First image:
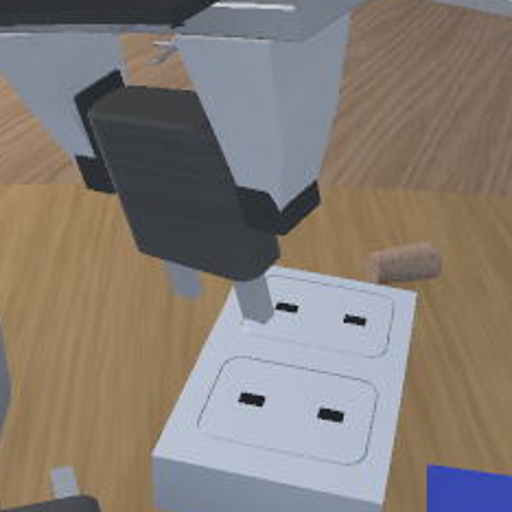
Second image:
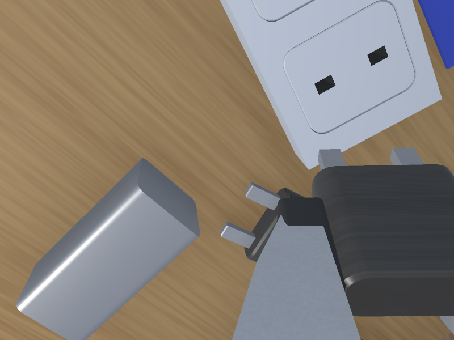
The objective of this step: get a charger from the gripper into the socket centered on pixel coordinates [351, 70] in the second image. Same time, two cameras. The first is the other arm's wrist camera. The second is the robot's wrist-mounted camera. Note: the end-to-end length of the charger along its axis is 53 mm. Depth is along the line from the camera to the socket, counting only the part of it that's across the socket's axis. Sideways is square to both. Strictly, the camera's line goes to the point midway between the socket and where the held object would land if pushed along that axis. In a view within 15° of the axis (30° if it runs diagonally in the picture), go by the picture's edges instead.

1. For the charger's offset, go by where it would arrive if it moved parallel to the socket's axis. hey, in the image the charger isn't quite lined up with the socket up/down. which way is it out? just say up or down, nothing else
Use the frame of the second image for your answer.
down
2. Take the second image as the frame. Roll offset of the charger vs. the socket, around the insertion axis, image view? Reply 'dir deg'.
cw 25
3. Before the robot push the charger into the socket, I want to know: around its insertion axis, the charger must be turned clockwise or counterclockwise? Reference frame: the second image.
Counterclockwise
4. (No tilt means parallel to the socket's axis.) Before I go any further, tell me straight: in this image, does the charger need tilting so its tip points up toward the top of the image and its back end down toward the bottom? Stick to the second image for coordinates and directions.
No
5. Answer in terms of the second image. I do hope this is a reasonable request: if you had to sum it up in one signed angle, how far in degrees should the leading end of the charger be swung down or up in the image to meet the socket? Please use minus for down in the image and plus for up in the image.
-16°
